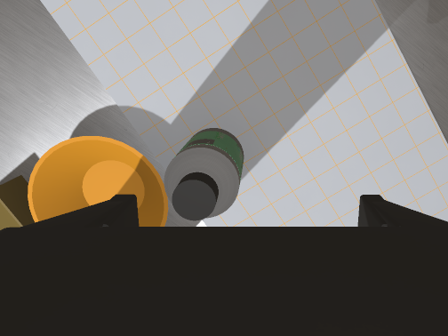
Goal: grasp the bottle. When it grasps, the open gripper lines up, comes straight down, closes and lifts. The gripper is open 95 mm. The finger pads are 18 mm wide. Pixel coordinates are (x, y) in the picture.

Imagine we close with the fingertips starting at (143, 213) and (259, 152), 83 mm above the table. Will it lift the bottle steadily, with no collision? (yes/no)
yes
